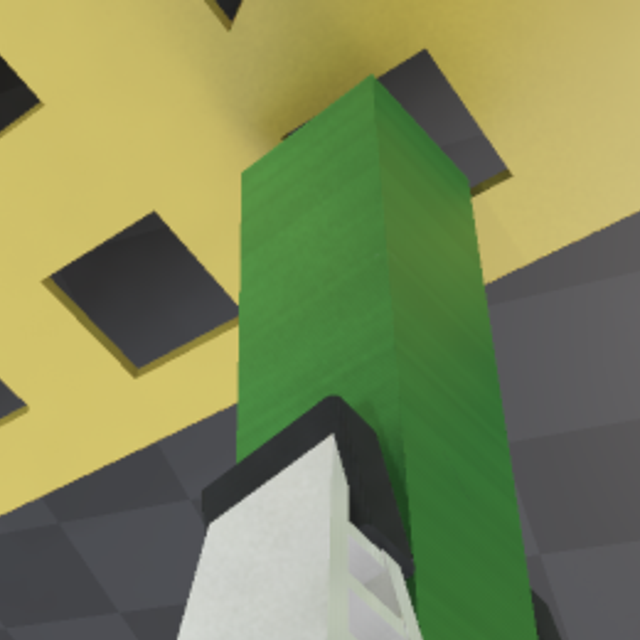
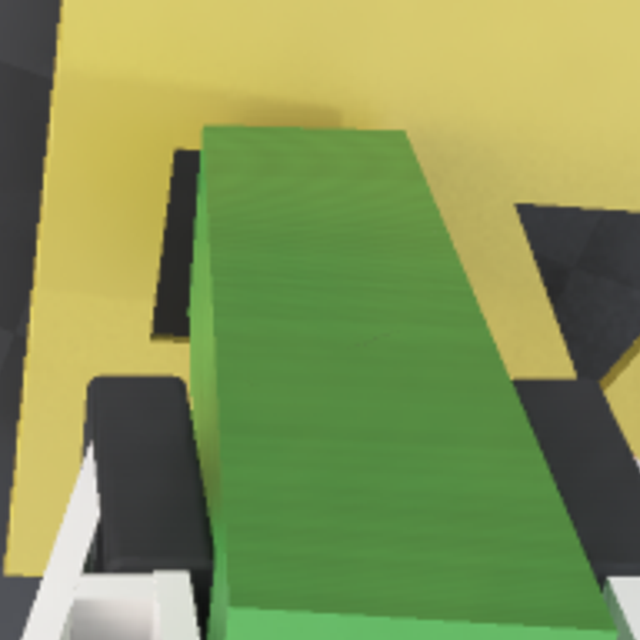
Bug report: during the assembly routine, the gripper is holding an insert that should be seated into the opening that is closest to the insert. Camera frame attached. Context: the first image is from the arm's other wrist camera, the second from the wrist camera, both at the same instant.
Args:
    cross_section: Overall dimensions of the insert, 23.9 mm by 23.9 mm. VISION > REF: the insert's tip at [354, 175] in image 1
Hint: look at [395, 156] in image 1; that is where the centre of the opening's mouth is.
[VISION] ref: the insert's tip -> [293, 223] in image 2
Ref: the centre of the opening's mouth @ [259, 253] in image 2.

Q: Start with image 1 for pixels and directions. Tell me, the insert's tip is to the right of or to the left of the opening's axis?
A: left
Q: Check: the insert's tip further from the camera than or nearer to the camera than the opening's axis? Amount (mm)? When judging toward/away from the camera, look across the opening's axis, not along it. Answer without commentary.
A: 1.1 mm further
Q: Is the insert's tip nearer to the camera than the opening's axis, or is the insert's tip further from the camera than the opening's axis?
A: further
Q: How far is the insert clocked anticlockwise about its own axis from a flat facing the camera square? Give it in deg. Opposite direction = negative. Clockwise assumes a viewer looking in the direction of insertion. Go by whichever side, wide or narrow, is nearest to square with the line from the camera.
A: 34
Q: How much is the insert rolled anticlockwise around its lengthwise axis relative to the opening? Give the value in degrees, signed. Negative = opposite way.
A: 4
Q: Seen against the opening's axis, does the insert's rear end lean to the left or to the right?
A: right
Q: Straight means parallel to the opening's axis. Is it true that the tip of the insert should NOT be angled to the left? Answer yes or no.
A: yes
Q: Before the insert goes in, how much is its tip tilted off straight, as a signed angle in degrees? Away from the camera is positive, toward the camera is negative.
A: -2°
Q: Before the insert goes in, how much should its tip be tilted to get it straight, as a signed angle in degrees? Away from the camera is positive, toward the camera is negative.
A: +2°
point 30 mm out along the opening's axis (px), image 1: [380, 280]
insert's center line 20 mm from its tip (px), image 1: [359, 261]
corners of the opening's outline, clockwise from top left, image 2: [174, 148], [375, 162], [341, 354], [149, 340]
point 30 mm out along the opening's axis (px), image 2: [303, 322]
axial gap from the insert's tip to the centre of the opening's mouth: 4.1 mm
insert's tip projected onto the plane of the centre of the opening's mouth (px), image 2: [287, 215]
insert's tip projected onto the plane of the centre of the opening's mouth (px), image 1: [356, 160]
